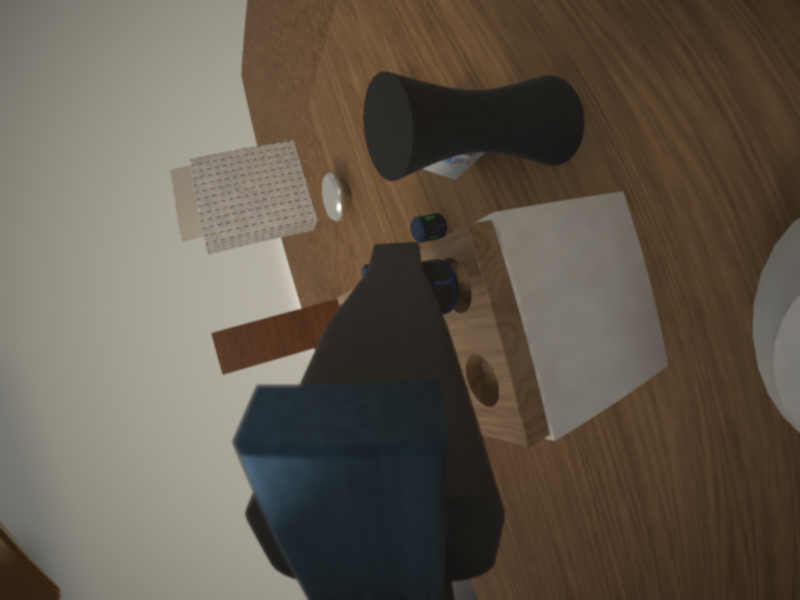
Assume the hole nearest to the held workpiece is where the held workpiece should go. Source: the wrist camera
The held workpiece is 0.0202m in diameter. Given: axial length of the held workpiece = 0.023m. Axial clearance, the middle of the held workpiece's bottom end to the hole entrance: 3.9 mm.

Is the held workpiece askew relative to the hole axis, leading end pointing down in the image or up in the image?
down
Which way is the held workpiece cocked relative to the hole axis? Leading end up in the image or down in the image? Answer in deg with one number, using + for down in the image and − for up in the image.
5
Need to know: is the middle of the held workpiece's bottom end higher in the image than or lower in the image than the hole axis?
higher
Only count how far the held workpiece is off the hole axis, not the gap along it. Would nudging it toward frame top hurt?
Yes
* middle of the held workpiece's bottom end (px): (446,285)
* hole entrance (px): (454,285)
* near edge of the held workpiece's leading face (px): (457,282)
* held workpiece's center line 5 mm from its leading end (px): (434,287)
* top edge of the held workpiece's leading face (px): (442,263)
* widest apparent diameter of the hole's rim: 57 px
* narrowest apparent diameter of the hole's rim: 29 px
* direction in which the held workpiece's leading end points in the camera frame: [0.90, -0.17, 0.39]
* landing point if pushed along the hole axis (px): (455,283)
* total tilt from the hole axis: 5°
